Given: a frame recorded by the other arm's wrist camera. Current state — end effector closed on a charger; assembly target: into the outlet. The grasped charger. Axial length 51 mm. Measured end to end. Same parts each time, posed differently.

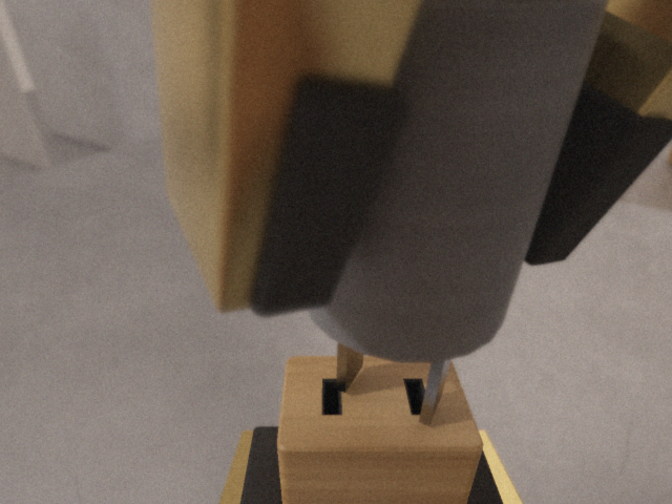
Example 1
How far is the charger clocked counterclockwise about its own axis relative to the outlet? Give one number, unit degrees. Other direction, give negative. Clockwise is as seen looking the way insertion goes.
-28
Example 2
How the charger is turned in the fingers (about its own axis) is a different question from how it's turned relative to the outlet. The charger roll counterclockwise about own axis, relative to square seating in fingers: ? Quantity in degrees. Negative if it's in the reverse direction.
32
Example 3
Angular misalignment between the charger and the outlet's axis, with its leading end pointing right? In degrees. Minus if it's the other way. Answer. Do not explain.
-1
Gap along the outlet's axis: 0.7 mm

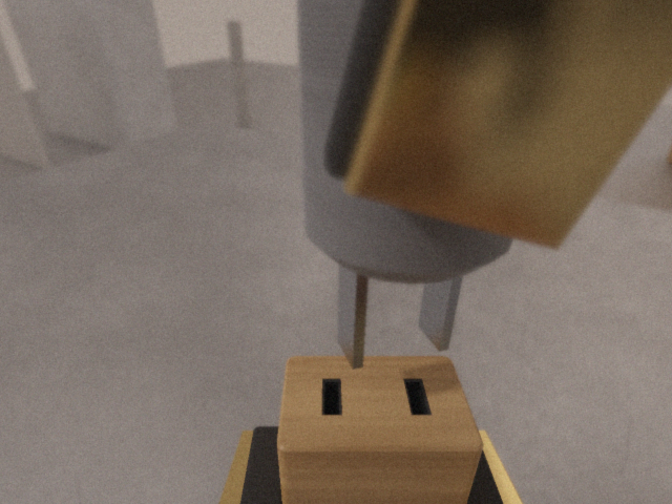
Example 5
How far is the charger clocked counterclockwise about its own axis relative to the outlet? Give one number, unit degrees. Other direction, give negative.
17
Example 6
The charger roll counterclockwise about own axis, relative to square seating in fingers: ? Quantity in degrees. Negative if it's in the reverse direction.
17
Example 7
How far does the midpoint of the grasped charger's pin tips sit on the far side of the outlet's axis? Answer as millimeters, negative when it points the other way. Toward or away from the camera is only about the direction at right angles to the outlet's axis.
1.5
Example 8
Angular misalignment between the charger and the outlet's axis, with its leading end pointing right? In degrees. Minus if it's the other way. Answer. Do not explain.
0
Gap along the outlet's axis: 8.2 mm

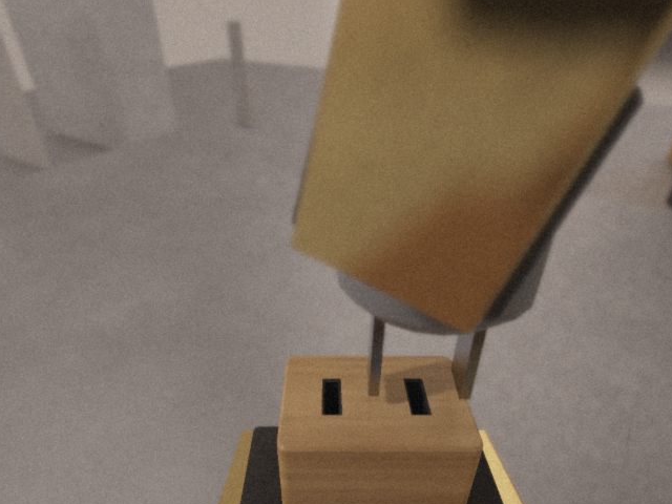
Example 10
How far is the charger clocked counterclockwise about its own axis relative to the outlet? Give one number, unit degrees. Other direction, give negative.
-3
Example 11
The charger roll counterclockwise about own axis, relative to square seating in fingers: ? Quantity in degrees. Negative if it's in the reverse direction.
22
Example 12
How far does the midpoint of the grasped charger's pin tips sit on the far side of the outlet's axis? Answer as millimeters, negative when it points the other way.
1.5
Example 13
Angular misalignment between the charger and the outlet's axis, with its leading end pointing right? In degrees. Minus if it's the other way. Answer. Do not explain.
0
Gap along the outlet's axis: 2.1 mm

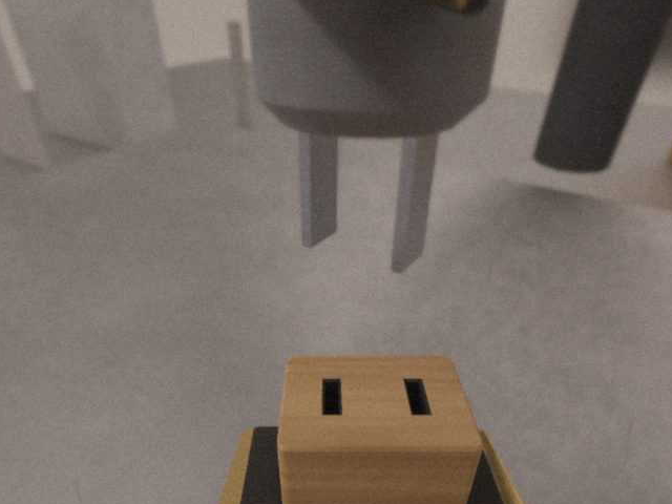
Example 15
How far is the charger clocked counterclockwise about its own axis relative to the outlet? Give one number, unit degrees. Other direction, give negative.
-33
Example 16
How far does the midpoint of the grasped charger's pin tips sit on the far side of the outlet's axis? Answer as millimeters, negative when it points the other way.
3.1
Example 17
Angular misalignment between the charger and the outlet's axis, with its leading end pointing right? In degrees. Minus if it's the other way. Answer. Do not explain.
0
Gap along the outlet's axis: 21.9 mm

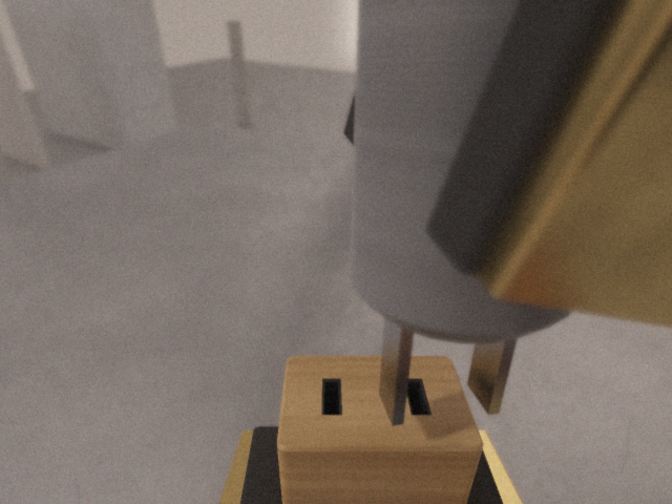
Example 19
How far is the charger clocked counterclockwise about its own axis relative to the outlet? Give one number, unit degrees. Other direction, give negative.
9
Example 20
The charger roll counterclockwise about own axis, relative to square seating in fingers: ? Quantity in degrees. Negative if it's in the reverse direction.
0
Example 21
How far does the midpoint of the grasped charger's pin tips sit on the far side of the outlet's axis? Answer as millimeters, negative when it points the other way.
-4.0
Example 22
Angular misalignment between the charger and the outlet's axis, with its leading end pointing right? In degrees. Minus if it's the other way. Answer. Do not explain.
1
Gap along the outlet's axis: 4.0 mm

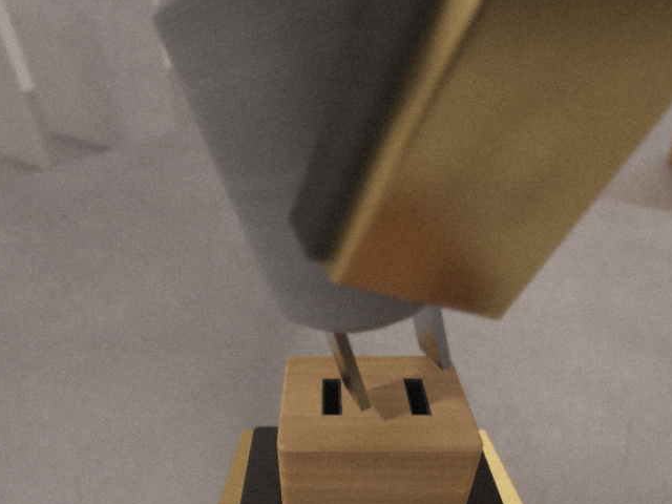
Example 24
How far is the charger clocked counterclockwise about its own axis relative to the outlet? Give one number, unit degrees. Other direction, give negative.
21
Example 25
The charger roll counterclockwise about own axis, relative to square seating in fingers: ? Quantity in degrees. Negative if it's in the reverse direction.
7
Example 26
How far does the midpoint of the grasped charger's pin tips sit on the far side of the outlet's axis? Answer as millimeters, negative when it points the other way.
0.0
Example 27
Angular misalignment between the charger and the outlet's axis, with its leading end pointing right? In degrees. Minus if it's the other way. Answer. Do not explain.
17
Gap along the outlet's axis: 4.1 mm

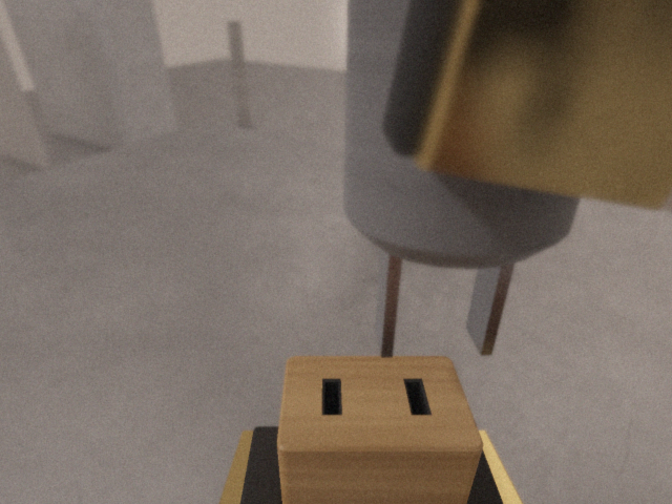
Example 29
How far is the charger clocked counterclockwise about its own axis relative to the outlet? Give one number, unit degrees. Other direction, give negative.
2
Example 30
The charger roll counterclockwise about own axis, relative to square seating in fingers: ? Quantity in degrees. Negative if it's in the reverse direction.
2
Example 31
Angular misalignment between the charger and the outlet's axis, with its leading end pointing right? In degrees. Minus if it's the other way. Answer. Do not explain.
0
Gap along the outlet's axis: 10.7 mm

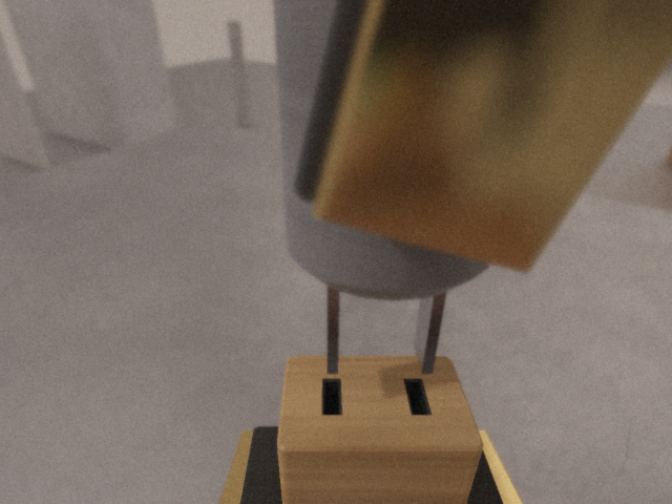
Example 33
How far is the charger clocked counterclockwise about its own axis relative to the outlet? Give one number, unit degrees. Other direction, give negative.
0
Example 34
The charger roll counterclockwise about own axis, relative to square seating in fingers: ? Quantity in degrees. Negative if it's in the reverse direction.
0
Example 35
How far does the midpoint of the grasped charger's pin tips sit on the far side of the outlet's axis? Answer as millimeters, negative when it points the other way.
0.0
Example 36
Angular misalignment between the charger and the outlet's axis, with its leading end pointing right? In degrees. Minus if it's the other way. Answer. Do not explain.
0
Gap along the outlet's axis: 6.7 mm
